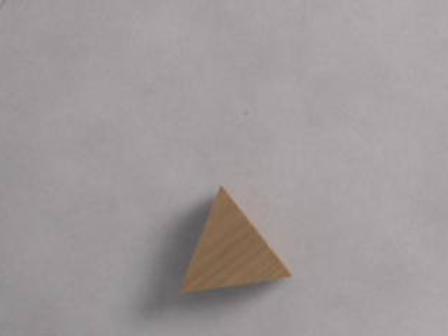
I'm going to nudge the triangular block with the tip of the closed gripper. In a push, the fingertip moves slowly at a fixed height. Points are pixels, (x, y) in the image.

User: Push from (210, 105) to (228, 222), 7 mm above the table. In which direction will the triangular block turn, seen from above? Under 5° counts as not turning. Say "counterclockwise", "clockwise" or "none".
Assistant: none
